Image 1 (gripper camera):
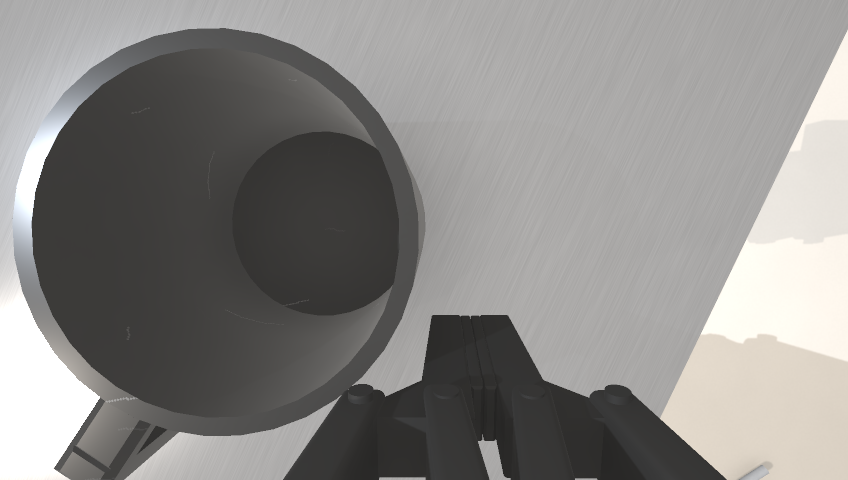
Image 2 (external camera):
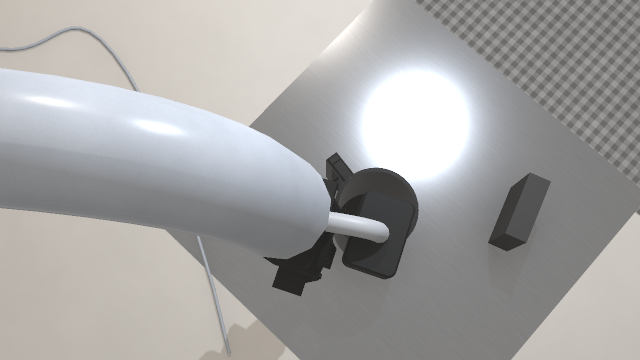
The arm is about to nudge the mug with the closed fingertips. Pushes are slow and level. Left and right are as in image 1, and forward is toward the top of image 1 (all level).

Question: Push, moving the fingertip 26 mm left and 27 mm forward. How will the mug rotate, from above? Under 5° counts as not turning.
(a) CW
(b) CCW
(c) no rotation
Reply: b
